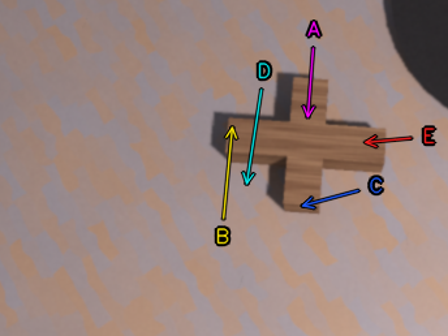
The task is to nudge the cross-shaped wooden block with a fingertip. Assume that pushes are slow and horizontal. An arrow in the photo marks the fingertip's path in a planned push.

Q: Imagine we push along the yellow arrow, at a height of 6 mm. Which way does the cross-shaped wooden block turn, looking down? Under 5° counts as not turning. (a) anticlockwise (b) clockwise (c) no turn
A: b

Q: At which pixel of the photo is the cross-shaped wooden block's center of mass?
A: (306, 145)

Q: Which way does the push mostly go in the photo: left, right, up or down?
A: up

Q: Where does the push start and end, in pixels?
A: From (223, 218) to (232, 127)
